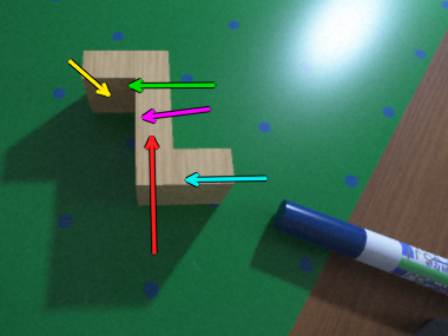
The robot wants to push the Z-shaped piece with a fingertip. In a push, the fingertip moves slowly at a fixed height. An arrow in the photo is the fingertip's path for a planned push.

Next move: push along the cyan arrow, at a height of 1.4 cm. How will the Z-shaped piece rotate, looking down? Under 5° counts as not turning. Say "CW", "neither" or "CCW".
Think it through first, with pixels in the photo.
The push goes from (265, 178) to (187, 179).
In the photo, it goes mostly left.
The center of mass is at (153, 128).
The push's line passes below the center of mass.
Pushing left, below the center of mass, turns it clockwise.
Answer: CW
